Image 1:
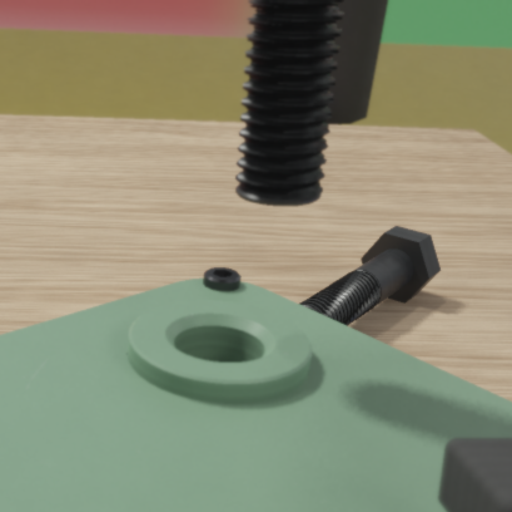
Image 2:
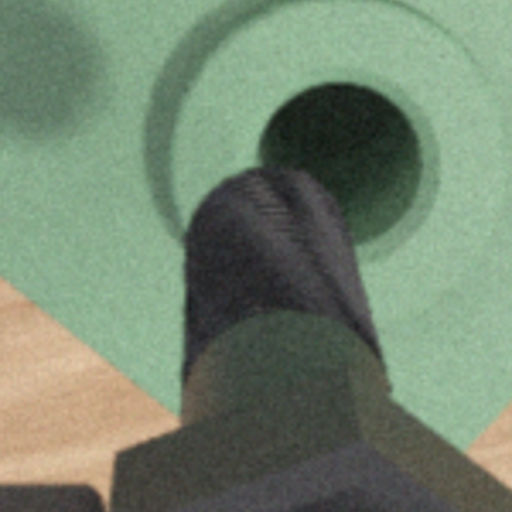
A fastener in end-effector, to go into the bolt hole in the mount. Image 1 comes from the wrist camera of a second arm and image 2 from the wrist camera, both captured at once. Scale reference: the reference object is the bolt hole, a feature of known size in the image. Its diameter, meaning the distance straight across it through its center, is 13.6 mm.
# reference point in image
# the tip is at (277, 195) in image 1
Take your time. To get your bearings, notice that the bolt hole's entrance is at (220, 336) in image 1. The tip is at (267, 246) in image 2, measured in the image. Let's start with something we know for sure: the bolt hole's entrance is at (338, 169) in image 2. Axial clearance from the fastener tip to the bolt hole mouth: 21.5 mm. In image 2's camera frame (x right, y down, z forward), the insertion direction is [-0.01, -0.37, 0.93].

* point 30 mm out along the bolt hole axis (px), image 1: (244, 128)
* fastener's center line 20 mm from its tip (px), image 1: (293, 33)
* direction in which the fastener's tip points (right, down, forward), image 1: [-0.01, 0.86, 0.51]
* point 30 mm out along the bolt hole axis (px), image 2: (350, 266)
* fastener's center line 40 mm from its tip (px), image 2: (293, 465)
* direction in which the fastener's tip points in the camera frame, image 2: [-0.05, -0.41, 0.91]
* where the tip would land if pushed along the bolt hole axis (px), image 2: (270, 179)
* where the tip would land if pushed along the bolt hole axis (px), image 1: (257, 338)
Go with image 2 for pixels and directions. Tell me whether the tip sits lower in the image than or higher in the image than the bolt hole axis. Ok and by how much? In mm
lower, 1 mm
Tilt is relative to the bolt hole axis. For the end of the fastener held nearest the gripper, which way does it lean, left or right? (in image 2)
right
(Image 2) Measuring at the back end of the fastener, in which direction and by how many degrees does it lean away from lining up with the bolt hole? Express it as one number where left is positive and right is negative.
-2°
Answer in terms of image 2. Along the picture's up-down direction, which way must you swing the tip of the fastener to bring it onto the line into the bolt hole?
Downward
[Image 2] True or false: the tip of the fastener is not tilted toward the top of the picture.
False
